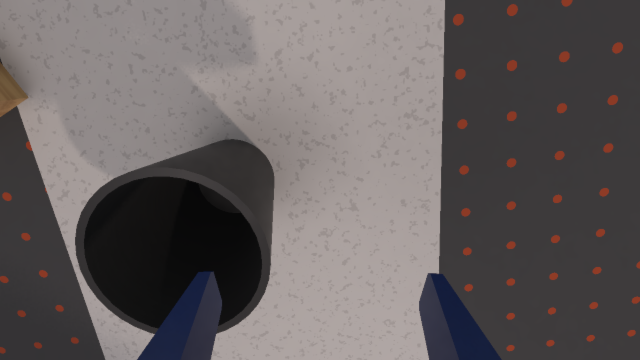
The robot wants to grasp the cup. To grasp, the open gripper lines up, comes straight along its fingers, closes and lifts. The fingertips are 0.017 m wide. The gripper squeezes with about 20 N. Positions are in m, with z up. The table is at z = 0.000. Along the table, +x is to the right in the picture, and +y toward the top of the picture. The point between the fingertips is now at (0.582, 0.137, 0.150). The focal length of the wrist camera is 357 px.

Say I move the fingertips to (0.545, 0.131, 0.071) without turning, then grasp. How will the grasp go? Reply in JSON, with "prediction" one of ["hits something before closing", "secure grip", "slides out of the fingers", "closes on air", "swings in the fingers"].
{"prediction": "secure grip"}

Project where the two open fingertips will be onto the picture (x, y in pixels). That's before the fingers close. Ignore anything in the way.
(186, 201) and (302, 202)

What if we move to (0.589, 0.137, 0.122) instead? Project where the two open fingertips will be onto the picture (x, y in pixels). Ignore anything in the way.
(260, 239) and (422, 240)

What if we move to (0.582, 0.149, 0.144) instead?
(219, 240) and (421, 241)

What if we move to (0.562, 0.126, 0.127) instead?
(179, 275) and (344, 276)
